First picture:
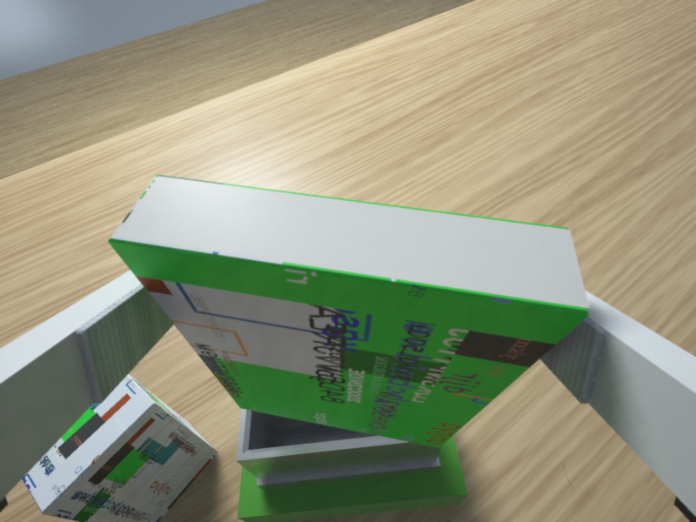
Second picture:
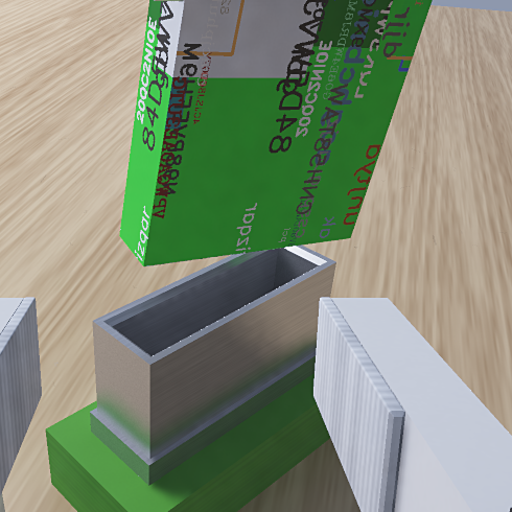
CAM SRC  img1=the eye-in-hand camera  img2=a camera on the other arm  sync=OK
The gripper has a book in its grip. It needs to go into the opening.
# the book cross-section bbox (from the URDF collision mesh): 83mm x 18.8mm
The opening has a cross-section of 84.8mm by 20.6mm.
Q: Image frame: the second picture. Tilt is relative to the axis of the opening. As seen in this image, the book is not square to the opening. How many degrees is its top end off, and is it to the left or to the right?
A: 8 degrees, to the right

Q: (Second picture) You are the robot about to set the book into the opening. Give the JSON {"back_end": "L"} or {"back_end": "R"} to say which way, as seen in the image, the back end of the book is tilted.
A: {"back_end": "R"}

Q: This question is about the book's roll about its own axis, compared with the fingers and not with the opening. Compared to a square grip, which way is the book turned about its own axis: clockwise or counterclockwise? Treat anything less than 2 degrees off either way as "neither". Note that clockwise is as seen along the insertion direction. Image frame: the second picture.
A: Clockwise

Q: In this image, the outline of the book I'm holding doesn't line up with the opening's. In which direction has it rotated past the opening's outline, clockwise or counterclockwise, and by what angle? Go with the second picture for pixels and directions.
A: Clockwise, 15°.

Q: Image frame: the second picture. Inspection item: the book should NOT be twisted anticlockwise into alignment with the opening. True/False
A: False

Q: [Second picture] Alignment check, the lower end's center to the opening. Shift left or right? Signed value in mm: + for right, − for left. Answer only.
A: -5

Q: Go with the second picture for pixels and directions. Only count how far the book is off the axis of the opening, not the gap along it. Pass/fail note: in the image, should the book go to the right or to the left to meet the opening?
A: To the left

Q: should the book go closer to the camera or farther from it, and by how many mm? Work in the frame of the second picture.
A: closer to the camera, 1 mm

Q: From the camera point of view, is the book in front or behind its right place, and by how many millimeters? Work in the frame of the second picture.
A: Behind, 1 mm
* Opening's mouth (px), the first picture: (337, 415)
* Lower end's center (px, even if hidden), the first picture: (341, 404)
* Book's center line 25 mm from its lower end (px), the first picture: (341, 385)
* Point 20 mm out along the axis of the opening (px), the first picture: (331, 399)
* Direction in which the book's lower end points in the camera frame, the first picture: [0.00, 0.60, 0.80]
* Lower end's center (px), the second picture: (240, 238)
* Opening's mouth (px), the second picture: (223, 289)
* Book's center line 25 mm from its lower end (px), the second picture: (256, 171)
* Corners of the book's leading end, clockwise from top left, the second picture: (120, 237), (319, 215), (348, 238), (143, 267)
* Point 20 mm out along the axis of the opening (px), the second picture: (226, 240)
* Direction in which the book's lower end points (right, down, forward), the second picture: [-0.16, 0.82, 0.54]
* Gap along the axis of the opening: 21 mm
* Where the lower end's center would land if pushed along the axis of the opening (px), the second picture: (236, 288)
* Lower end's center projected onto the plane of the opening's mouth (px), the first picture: (345, 421)

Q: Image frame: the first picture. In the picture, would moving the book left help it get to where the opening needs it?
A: Yes

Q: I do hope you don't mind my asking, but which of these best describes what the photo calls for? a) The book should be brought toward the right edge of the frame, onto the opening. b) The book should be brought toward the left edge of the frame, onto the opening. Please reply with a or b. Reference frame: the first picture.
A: b
